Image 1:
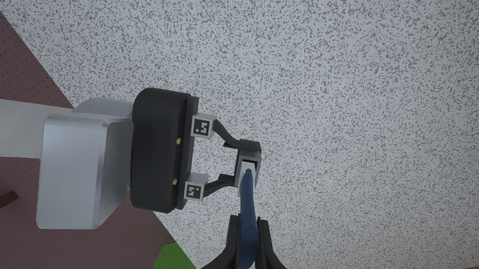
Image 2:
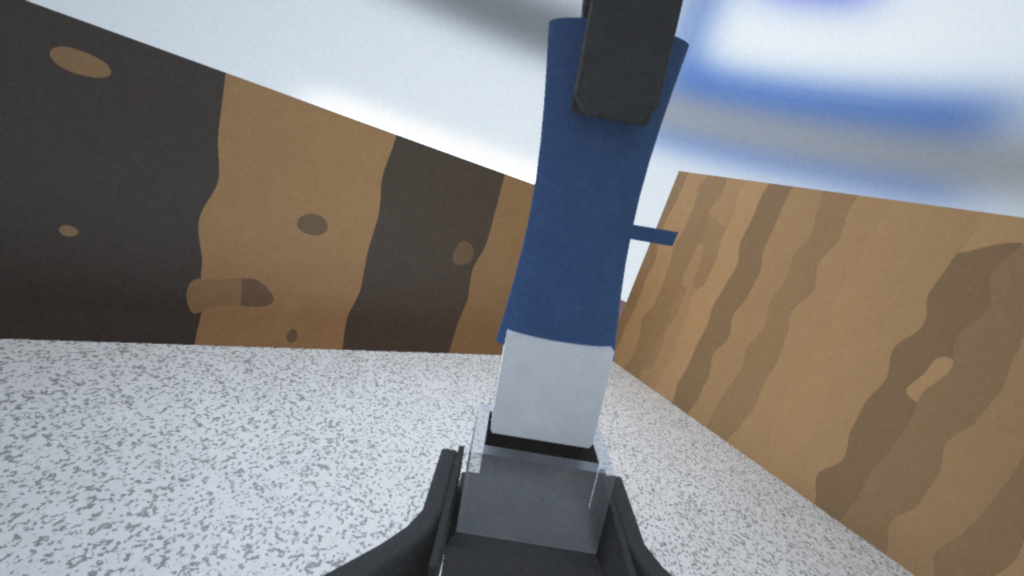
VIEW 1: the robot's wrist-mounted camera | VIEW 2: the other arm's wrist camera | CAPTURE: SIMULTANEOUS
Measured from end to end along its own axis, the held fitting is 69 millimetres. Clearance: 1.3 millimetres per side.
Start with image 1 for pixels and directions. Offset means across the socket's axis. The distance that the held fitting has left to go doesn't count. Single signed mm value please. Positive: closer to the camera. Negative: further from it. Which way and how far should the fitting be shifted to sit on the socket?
-1
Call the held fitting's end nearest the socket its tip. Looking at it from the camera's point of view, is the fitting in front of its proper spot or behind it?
front
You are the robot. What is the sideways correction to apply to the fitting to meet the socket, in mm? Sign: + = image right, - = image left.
+1 mm
